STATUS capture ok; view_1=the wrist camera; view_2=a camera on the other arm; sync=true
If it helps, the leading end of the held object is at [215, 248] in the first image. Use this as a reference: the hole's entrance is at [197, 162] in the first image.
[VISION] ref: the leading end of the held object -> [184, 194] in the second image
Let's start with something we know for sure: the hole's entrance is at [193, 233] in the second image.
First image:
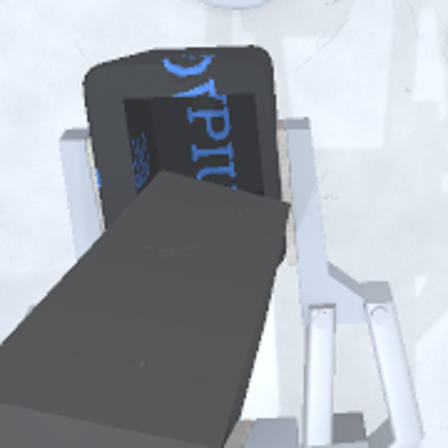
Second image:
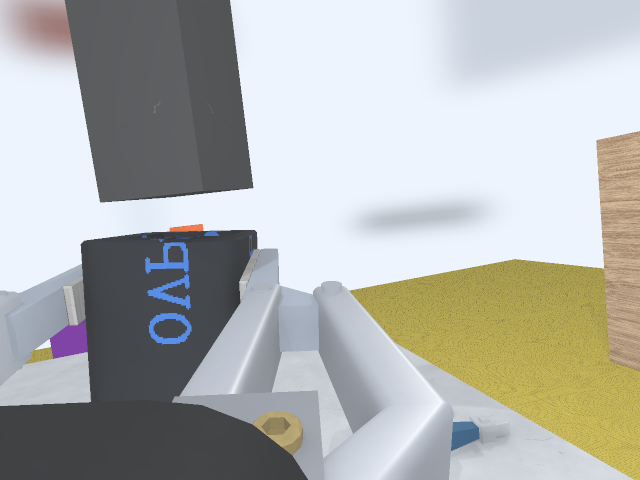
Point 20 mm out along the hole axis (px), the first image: [190, 175]
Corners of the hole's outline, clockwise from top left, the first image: [123, 99], [254, 93], [267, 221], [141, 229]
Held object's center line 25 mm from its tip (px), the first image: [198, 282]
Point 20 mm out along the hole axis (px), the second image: [190, 170]
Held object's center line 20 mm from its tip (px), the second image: [172, 119]
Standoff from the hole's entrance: 11.5 mm
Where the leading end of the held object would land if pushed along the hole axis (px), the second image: [185, 237]
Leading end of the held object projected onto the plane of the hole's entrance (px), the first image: [218, 237]
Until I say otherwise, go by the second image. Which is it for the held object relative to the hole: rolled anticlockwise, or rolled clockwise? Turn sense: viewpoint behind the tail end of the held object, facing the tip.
Clockwise
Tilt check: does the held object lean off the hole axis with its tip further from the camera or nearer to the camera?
Further
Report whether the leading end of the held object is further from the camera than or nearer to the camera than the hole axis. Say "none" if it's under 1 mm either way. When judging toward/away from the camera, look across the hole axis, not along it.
Nearer
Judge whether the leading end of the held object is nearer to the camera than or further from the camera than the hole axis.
Nearer
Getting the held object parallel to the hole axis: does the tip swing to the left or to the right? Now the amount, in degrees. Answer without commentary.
6 degrees left
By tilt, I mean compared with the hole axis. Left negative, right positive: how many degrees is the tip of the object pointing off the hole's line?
6°
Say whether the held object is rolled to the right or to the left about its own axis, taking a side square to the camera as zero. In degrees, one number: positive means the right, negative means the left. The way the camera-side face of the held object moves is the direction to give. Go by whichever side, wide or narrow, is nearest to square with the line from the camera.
-33
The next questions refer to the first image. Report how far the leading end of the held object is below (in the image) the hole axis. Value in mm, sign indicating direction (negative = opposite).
+17.4
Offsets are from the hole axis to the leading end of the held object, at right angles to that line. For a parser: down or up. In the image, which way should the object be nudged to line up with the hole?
up
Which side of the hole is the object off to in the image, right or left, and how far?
Right, 3.3 mm
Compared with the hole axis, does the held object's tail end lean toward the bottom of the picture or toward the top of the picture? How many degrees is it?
3 degrees down
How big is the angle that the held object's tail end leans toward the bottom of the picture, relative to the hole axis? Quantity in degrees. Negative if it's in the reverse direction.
+3
